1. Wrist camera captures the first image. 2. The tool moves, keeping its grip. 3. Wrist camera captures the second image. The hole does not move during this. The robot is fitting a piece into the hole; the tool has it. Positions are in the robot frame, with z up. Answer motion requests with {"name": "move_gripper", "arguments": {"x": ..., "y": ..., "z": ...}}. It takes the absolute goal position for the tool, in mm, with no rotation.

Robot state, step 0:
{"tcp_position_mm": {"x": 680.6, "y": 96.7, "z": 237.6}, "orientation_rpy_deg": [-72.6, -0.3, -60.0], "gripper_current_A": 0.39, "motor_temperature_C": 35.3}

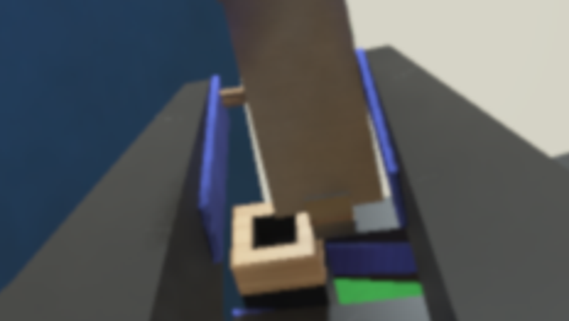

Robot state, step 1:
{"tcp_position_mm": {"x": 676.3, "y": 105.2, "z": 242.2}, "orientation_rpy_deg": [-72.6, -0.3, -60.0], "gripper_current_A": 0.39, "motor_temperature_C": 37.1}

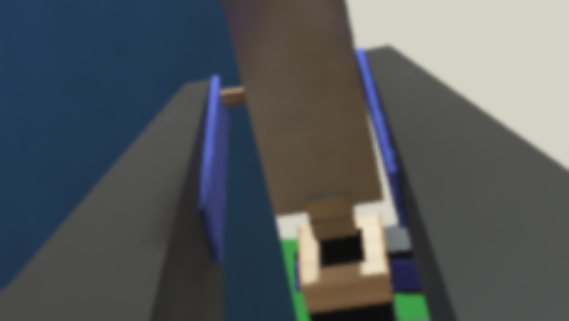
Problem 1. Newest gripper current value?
0.39 A

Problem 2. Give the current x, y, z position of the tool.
{"x": 676.3, "y": 105.2, "z": 242.2}

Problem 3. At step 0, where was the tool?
{"x": 680.6, "y": 96.7, "z": 237.6}
